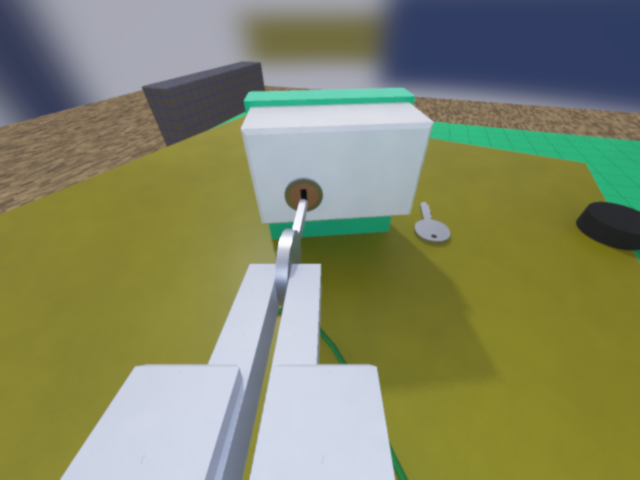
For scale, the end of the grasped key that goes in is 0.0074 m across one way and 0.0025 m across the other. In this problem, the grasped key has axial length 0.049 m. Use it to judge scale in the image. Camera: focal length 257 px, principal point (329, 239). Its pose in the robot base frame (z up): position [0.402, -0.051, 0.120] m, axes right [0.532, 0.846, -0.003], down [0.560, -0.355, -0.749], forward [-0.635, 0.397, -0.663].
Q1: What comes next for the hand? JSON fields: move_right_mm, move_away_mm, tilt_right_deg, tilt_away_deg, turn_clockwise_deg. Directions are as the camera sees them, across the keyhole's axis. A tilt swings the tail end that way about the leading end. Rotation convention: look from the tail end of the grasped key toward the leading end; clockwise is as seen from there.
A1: {"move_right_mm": -0.1, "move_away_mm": 3.7, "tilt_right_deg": 9, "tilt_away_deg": -1, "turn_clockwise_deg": 0}
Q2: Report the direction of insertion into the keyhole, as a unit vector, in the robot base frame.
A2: [-0.90, 0.45, 0.00]
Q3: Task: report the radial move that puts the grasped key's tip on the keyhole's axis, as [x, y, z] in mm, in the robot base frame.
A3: [-0.1, -0.2, -3.7]
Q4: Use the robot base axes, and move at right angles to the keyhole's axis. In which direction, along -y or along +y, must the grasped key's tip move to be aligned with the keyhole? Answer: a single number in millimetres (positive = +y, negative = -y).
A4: -0.2
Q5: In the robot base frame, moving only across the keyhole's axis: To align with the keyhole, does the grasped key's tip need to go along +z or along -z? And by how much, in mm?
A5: 3.7 mm -z
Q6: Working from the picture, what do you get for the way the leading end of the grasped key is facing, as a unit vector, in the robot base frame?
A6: [-0.81, 0.58, 0.01]
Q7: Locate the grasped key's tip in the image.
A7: (304, 203)
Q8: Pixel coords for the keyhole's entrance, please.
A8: (303, 196)
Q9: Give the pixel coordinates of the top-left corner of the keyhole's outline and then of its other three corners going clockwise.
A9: (300, 189), (306, 188), (307, 203), (301, 203)
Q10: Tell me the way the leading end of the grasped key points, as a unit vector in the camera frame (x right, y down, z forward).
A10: [0.06, -0.67, 0.74]
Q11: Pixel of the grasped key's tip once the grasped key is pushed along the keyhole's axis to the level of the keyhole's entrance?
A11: (303, 189)
